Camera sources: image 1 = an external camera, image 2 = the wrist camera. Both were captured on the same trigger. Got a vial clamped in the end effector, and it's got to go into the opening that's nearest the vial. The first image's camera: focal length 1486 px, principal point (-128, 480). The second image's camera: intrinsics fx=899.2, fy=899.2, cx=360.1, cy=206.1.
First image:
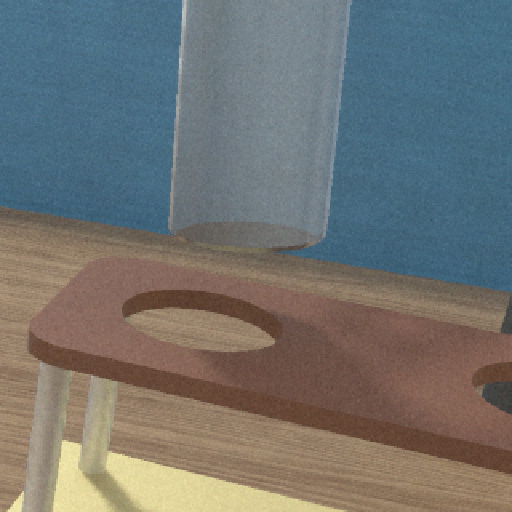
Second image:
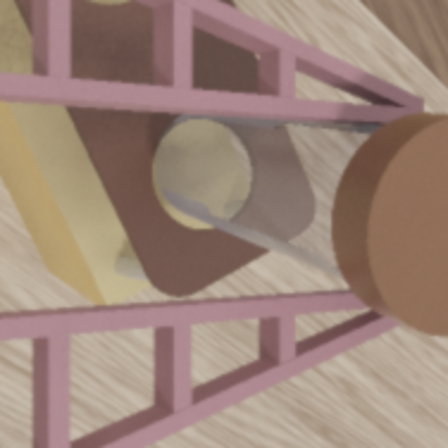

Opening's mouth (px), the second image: (206, 173)
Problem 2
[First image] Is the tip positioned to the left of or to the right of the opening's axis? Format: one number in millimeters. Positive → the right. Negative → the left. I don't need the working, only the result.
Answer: +4
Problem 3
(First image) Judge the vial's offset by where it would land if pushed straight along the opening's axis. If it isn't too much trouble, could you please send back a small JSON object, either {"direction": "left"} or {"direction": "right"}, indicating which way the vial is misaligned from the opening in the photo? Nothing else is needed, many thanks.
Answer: {"direction": "right"}
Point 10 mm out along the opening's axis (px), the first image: (212, 258)
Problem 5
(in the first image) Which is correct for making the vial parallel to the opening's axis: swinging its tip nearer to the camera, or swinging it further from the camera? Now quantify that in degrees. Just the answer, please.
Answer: 5 degrees further
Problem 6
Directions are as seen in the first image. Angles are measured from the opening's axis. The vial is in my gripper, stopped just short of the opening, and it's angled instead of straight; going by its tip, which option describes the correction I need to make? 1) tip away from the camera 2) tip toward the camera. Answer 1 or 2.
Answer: 1
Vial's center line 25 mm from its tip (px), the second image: (258, 175)
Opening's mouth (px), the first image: (201, 319)
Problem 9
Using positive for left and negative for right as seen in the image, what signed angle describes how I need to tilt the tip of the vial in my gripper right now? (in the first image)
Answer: 6°
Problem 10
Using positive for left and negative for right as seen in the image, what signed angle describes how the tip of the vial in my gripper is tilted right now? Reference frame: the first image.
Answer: -6°
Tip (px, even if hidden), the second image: (208, 163)
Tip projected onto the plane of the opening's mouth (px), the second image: (185, 165)
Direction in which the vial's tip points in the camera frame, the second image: [-0.51, -0.13, 0.85]
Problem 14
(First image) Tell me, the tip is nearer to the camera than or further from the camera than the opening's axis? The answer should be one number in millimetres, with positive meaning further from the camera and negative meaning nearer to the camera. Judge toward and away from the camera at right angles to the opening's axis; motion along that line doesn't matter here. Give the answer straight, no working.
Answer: +3
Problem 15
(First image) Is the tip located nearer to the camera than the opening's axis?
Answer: No
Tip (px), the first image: (246, 236)
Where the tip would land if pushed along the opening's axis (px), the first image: (230, 316)
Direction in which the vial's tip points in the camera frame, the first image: [0.01, 0.93, 0.38]
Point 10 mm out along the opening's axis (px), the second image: (224, 172)
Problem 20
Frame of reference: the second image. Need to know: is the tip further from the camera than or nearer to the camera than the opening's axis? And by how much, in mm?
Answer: 5 mm nearer
